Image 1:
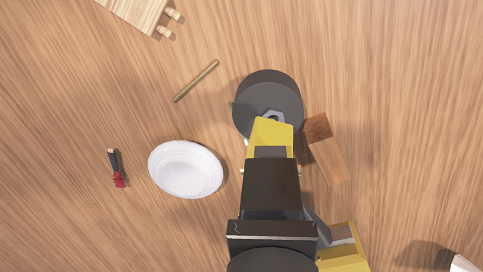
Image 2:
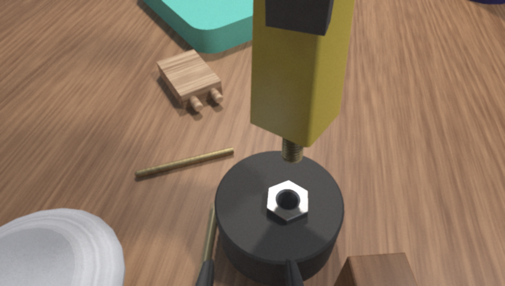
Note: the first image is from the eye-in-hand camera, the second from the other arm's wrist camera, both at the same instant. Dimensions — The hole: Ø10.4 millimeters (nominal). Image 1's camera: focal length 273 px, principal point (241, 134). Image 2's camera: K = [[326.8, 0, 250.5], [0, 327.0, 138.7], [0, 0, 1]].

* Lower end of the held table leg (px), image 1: (270, 123)
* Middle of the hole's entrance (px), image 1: (273, 120)
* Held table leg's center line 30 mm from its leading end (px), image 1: (269, 141)
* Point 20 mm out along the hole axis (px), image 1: (273, 133)
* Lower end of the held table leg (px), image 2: (291, 156)
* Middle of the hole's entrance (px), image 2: (287, 199)
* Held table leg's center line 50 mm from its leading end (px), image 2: (299, 58)
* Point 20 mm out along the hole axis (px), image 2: (290, 175)
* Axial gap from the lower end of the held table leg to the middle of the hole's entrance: 20.6 mm
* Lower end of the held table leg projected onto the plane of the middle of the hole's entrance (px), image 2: (289, 181)
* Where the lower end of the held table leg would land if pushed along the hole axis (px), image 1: (270, 110)

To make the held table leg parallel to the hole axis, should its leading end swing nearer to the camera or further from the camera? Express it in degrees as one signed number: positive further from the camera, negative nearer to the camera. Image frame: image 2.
7

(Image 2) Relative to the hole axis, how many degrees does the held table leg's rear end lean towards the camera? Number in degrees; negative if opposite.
-7

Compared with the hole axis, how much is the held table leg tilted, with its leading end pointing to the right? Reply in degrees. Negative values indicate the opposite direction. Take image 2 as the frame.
1

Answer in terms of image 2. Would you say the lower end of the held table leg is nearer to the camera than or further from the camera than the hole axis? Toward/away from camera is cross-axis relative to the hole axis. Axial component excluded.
Further

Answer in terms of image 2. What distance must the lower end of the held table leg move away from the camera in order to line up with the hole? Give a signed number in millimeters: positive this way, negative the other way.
-10.4

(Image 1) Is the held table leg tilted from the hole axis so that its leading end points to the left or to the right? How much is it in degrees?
Right, 2°
